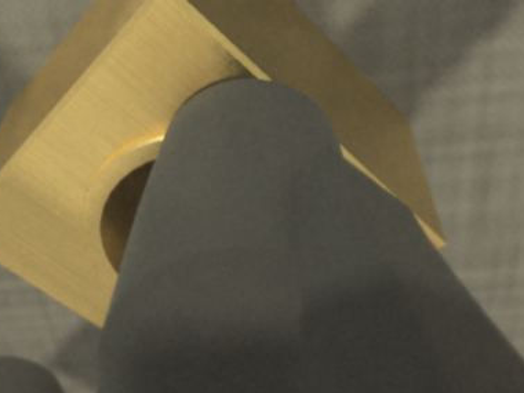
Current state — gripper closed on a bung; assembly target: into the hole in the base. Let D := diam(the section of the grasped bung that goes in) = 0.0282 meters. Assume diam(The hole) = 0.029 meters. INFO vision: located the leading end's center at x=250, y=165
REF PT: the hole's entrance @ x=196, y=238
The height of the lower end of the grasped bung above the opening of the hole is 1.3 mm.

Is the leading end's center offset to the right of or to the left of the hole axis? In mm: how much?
Right, 7 mm
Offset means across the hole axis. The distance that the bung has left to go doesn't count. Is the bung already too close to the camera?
Yes
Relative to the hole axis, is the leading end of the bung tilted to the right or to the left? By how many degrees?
Right, 1 deg
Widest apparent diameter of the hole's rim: 191 px
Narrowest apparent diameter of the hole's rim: 156 px
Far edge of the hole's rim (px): x=194, y=310
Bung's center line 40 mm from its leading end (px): x=247, y=364
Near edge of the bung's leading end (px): x=256, y=78
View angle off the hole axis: 36 deg
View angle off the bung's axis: 30 deg
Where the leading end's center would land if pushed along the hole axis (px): x=250, y=160
